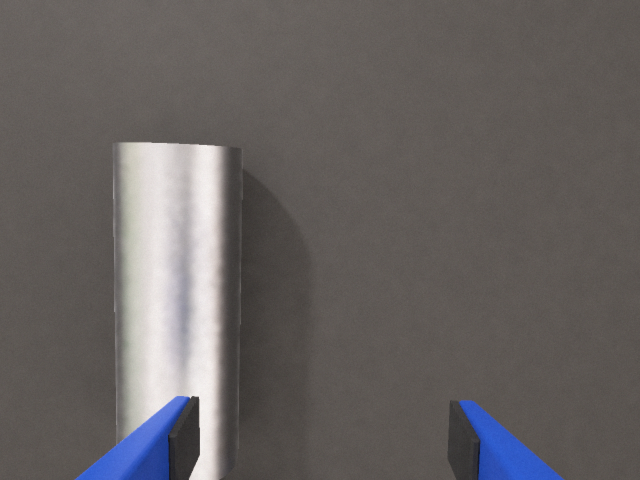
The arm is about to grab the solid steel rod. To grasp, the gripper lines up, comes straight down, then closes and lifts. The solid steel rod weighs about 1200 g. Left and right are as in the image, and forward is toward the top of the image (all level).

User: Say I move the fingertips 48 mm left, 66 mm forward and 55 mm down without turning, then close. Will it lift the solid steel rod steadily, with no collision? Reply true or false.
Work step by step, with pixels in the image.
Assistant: Open fingertips: (91, 165) and (275, 167)
Their height above the table: 16 mm
Way in: clear.
The fingers overlap it by 25 mm from their tips.
Width at the pads: 41 mm
Once gripped, the pads press on it head-on.
Weight: about 1200 g
Center of mass: (179, 308), 51 mm horizontally from the middle of where it's gripped
That's more twist than the pads can resist.
Answer: false

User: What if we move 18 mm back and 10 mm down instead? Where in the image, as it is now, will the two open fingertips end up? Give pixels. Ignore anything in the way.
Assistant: (210, 468) and (438, 472)

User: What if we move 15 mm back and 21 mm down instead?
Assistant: (217, 441) and (431, 444)

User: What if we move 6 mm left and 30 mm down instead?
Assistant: (202, 380) and (405, 383)

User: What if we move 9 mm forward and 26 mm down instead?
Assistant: (219, 355) and (429, 358)
